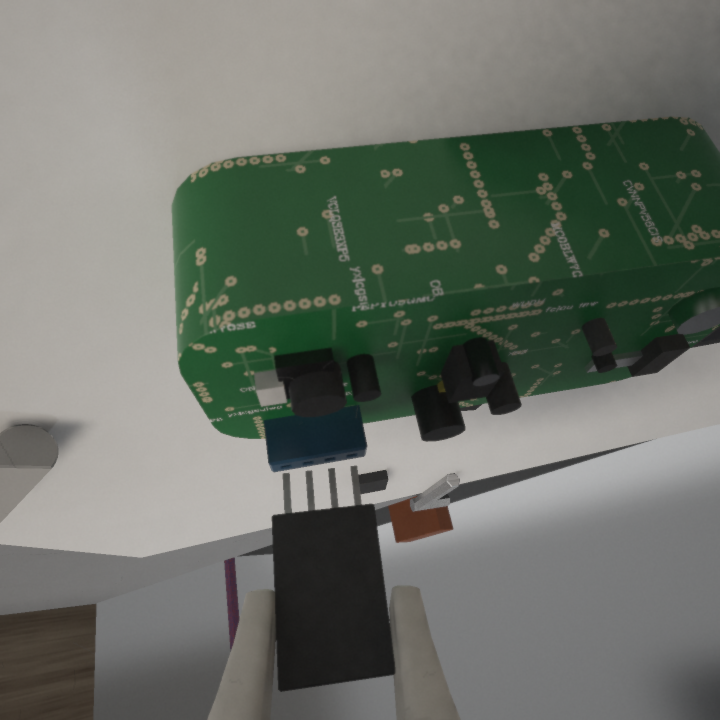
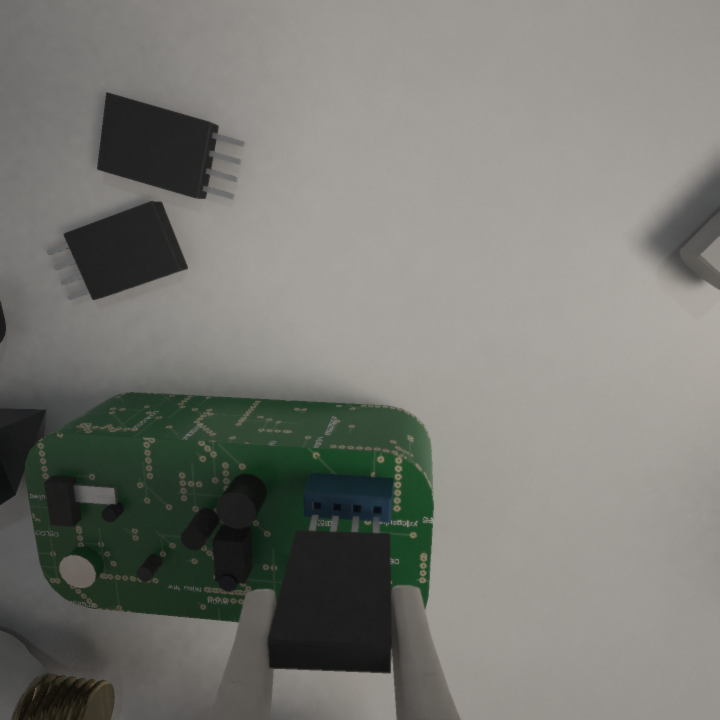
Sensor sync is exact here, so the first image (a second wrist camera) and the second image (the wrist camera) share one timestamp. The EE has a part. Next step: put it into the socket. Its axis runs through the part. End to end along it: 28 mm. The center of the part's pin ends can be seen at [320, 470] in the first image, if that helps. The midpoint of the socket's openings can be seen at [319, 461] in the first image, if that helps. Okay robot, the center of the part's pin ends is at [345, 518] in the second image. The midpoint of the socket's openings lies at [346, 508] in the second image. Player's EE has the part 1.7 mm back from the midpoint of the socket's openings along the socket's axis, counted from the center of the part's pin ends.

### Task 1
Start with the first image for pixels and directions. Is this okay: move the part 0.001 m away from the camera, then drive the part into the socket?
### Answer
Not yet. Swing the part's rear end 4 deg right and 2 deg away from the camera, pivoting on its tip. Then make that move, and guide it straight in.
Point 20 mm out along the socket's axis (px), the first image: [340, 597]
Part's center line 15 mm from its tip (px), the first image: [328, 573]
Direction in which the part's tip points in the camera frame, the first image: [-0.12, -0.87, 0.47]
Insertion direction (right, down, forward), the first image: [-0.19, -0.88, 0.43]
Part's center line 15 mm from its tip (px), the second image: [338, 580]
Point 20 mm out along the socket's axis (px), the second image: [326, 587]
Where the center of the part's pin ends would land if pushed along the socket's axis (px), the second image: [347, 513]
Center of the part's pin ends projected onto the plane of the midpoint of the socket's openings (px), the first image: [318, 459]
